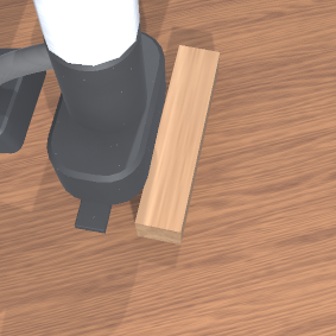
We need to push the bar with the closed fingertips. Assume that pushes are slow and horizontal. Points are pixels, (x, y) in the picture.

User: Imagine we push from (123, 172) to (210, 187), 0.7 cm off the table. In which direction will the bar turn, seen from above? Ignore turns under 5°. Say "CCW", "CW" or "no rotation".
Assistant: CCW
